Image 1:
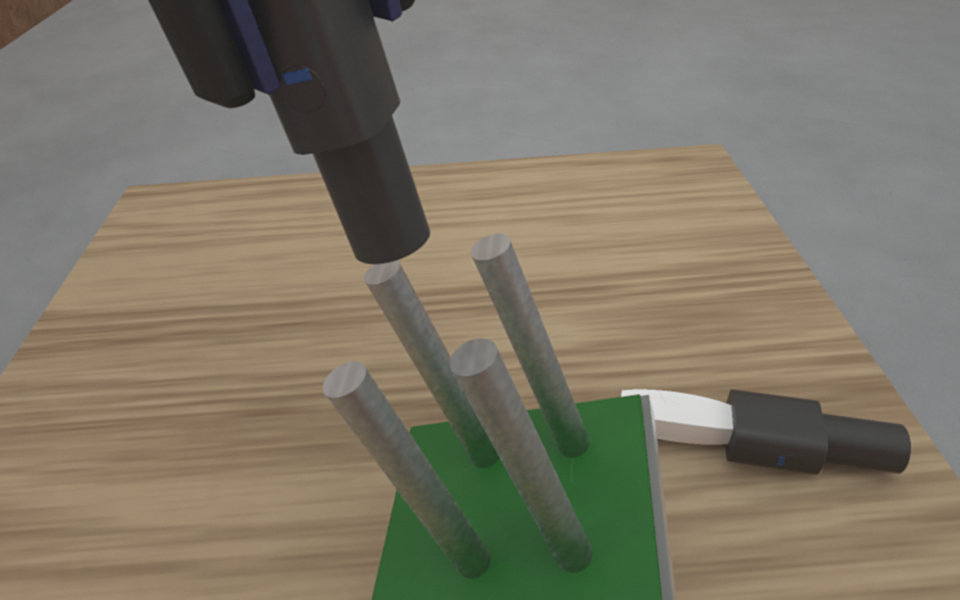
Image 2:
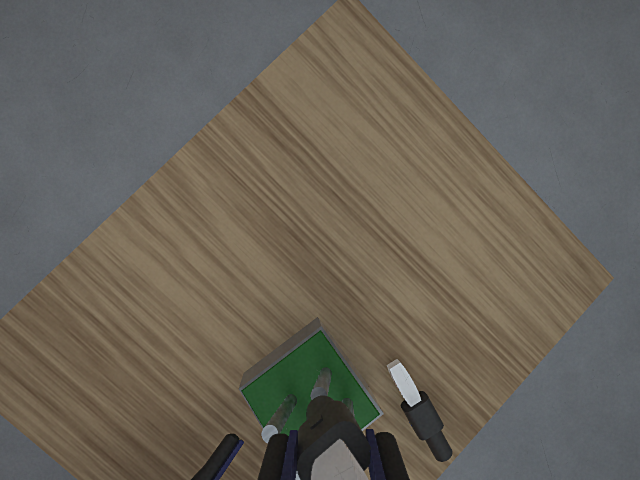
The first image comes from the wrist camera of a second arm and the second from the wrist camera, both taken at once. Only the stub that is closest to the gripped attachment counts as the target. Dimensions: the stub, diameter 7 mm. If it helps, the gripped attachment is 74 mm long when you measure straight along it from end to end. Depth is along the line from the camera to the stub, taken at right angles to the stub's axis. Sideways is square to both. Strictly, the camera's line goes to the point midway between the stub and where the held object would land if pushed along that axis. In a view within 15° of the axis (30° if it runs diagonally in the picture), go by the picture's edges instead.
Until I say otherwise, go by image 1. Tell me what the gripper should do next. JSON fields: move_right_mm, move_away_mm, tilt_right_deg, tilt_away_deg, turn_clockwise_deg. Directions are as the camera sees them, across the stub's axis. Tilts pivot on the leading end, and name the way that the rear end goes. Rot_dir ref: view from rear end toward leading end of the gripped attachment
{"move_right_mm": -3.9, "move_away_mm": 3.8, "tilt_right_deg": -7, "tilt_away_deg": -3, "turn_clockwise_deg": 0}
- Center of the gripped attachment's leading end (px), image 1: [392, 243]
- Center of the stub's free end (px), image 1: [381, 271]
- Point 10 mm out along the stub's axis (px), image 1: [356, 226]
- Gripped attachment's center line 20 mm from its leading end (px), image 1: [350, 130]
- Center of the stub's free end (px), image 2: [318, 395]
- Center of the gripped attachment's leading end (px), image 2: [322, 413]
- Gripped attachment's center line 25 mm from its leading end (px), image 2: [328, 435]
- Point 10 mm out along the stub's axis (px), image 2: [316, 401]
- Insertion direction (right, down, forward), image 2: [0.07, 0.23, 0.97]
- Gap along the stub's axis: 5.8 mm
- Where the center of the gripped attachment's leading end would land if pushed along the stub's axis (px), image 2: [323, 409]
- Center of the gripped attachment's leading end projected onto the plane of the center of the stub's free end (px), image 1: [407, 270]
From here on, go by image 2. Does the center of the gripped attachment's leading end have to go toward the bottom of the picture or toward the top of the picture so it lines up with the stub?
Up
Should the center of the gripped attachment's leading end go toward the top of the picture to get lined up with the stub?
Yes
